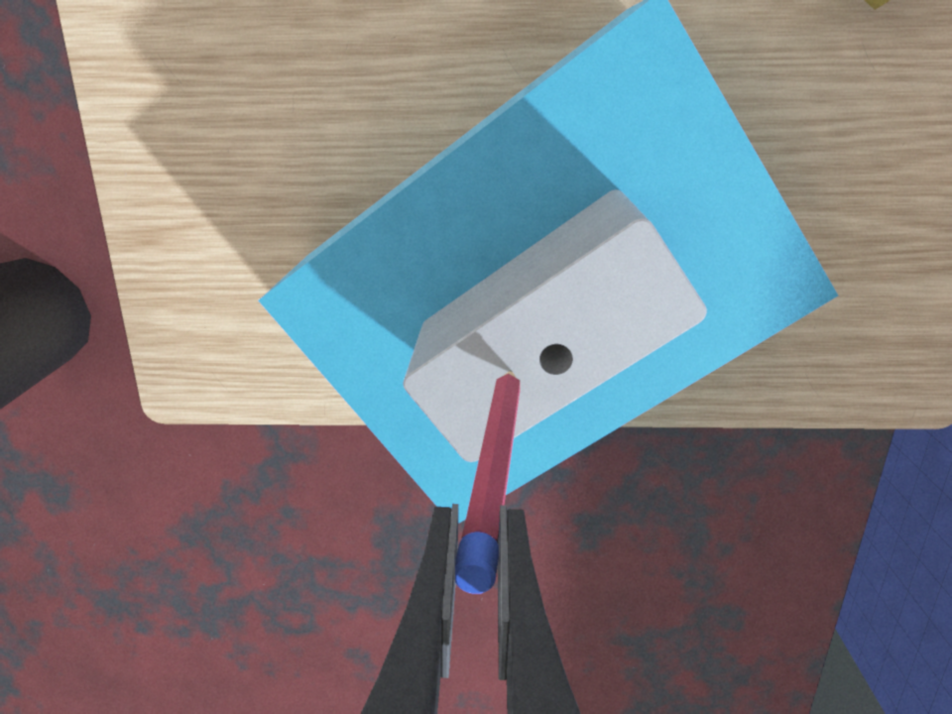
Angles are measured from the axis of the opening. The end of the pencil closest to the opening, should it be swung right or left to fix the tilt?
It should be swung left.

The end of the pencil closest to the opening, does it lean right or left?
It leans right.

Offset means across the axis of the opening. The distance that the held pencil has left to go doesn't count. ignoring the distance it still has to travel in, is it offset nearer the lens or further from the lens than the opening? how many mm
further from the lens, 3.2 mm

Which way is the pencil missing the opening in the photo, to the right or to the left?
It's missing it to the left.

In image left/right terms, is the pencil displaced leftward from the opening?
Yes
